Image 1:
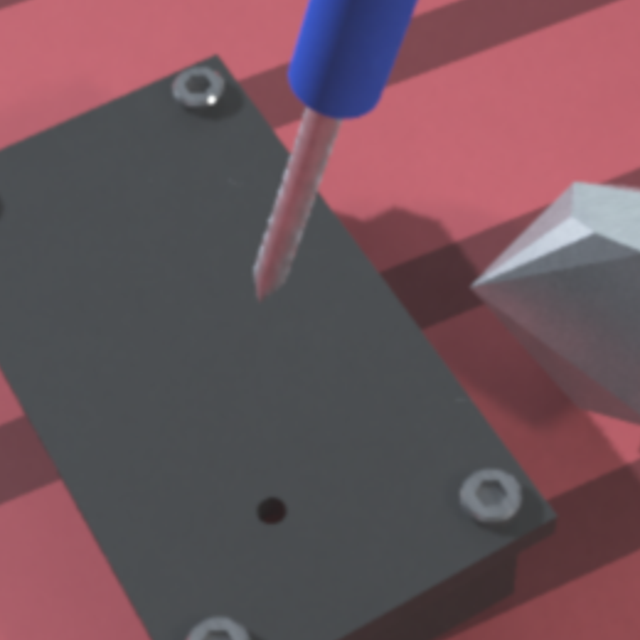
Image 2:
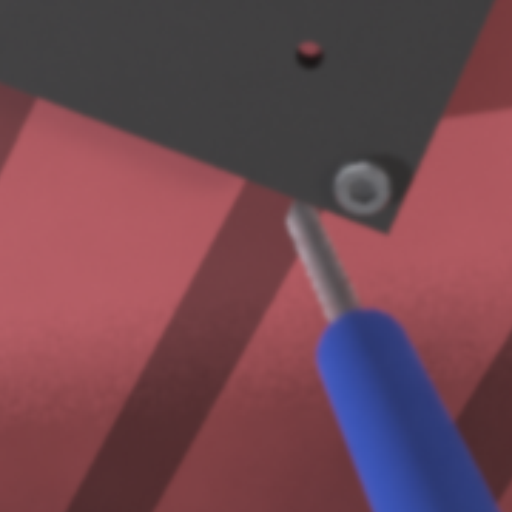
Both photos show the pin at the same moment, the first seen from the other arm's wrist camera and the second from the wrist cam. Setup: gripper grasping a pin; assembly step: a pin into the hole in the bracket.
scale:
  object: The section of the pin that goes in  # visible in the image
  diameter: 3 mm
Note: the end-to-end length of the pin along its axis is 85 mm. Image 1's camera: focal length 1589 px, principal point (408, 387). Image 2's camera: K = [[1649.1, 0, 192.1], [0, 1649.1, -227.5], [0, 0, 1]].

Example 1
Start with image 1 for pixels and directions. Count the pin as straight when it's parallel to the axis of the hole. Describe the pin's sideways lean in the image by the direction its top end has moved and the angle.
Right, 15°

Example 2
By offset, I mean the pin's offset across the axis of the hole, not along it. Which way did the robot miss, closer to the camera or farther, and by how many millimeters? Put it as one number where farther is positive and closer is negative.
+1.1 mm

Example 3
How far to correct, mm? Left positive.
2.5 mm

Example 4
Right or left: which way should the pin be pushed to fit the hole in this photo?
It should be pushed to the left.

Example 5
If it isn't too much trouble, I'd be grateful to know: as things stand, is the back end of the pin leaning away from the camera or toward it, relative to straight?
Toward

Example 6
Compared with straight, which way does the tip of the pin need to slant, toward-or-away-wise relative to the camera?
Toward the camera
